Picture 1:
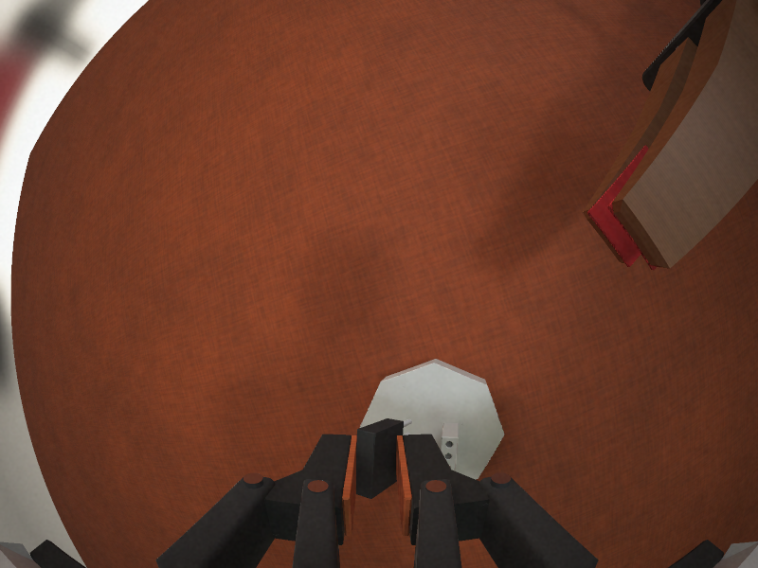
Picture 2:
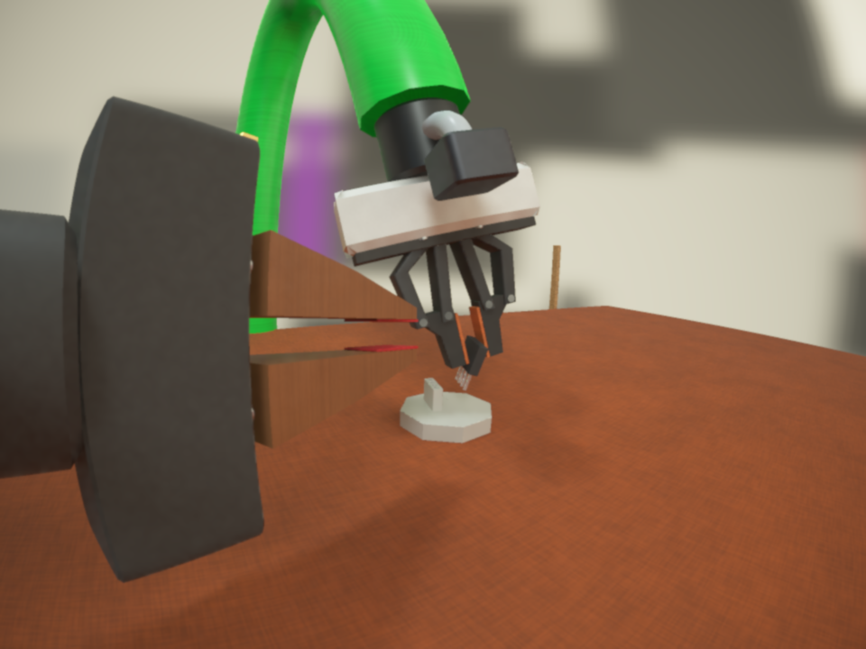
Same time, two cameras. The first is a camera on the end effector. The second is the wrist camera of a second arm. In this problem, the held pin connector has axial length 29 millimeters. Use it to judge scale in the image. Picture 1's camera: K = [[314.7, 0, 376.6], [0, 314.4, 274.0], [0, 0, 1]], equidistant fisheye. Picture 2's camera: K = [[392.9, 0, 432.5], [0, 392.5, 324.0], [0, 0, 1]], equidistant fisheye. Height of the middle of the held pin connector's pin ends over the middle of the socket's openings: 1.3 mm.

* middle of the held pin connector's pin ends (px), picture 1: [408, 441]
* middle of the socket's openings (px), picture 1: [447, 462]
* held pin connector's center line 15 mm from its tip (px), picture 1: [387, 452]
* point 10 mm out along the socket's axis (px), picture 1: [446, 475]
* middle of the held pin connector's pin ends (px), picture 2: [460, 384]
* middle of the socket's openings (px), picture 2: [433, 383]
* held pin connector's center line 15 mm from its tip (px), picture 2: [469, 362]
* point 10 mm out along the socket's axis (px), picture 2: [434, 368]
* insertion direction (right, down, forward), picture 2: [-0.04, 0.98, 0.18]
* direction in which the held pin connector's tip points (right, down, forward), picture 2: [-0.34, 0.92, 0.20]
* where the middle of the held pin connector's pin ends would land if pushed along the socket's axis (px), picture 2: [460, 386]
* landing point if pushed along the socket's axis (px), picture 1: [408, 439]
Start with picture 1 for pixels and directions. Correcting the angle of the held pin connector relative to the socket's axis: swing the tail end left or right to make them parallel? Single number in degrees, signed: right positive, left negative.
17
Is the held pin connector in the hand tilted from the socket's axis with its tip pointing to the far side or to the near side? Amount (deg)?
4° to the far side
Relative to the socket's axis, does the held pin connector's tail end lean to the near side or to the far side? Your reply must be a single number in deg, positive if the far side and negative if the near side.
-4
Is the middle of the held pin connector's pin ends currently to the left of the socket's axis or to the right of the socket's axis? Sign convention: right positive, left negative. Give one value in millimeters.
-16.0
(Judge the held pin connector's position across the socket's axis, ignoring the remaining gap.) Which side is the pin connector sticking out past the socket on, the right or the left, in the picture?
left
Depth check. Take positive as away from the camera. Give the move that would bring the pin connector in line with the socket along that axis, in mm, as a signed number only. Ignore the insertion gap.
+6.3
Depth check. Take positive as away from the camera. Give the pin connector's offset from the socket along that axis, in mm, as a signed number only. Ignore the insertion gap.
-6.3
